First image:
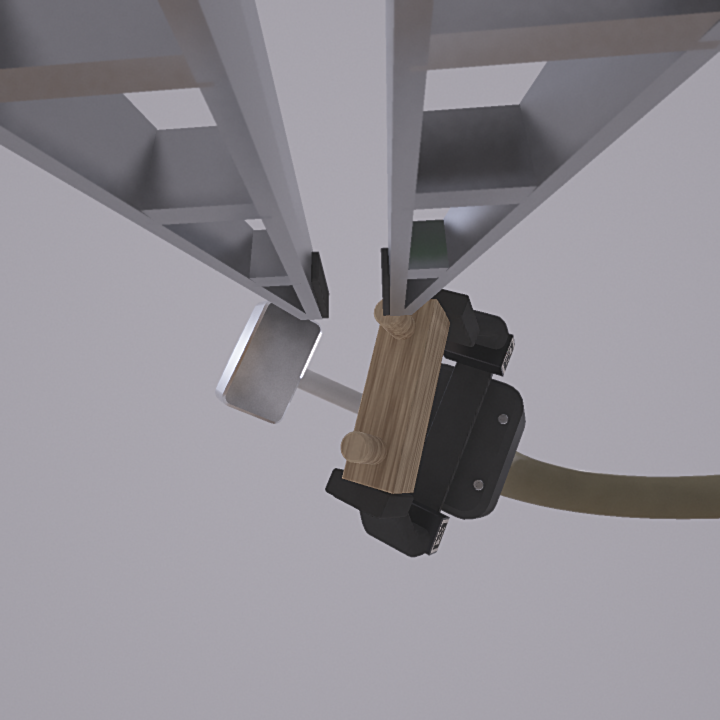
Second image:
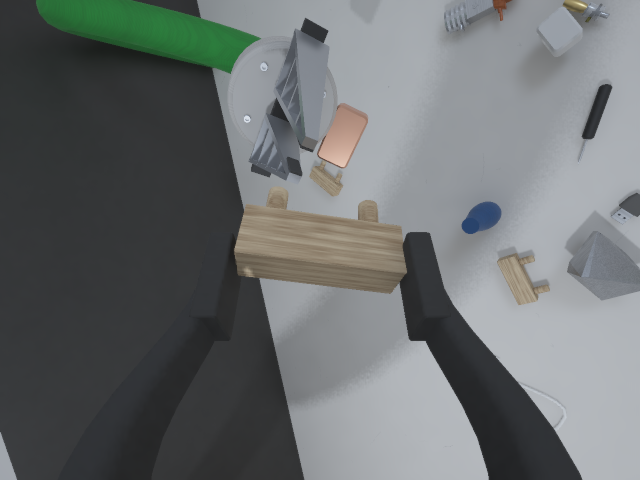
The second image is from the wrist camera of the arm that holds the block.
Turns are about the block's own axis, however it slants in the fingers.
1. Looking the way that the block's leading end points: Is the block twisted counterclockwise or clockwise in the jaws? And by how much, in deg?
9° clockwise
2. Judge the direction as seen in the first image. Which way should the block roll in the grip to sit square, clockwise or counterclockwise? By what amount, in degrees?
9° clockwise
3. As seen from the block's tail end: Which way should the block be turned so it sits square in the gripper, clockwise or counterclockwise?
Counterclockwise
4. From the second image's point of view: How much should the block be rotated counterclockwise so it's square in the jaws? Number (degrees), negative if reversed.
9
